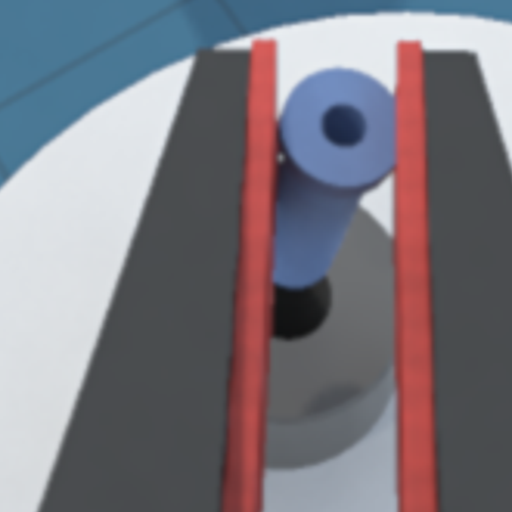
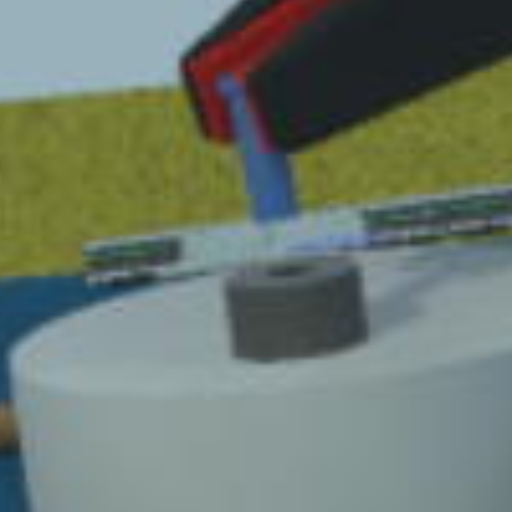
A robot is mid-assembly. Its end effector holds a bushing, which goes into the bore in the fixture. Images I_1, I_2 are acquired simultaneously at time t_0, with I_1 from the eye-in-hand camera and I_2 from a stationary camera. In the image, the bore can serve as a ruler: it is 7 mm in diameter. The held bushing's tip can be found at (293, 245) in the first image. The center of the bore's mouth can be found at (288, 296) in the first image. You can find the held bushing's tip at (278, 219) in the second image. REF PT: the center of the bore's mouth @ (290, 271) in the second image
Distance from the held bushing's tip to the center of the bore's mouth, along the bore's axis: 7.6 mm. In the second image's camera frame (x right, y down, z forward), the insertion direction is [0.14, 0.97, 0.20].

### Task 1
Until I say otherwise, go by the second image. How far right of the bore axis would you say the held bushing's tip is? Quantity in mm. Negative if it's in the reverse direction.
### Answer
-0.8

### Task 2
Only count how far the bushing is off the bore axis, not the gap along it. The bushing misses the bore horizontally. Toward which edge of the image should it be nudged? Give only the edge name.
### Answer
right

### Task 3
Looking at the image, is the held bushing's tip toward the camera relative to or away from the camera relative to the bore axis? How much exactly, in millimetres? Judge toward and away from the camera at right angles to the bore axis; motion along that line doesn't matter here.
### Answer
Toward, 0.6 mm

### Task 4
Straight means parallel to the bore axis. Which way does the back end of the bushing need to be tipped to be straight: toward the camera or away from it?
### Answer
The back end needs to be tipped toward the camera.

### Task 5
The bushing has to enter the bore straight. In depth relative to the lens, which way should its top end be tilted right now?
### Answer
Toward the lens

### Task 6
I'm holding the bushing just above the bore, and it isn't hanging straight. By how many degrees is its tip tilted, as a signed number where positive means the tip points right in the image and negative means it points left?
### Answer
4.2°
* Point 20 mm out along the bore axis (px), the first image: (299, 186)
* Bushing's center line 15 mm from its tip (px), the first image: (328, 161)
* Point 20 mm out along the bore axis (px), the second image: (271, 130)
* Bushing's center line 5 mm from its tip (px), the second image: (270, 184)
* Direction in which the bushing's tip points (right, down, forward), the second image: [0.21, 0.97, 0.09]
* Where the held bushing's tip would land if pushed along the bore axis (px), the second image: (285, 272)
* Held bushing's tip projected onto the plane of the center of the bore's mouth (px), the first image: (289, 284)
